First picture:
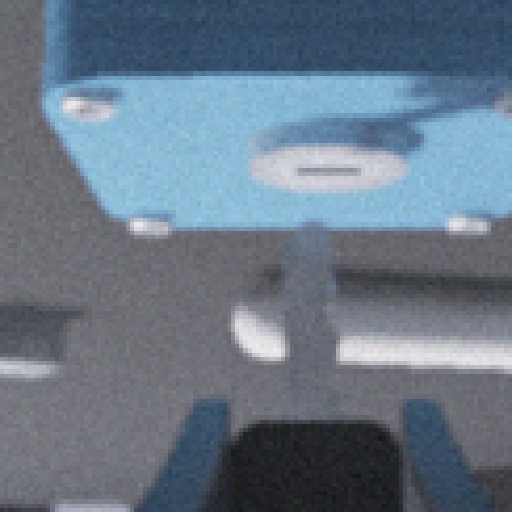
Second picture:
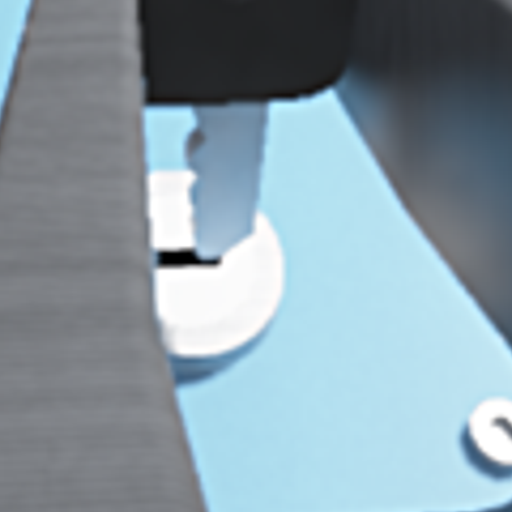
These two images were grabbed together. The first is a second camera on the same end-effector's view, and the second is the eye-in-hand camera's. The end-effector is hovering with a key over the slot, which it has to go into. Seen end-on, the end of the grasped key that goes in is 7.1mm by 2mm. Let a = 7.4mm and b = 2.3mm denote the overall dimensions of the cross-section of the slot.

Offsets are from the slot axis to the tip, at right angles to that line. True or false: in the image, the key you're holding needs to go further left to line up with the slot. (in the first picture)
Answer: False
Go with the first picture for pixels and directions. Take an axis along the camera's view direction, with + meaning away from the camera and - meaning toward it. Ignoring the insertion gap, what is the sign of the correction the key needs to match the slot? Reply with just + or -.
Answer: +
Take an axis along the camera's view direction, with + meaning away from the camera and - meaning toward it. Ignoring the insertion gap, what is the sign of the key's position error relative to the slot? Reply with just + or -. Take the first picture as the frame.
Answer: -
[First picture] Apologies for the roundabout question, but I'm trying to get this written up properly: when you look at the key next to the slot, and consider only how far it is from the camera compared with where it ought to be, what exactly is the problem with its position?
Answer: It's too close to the camera
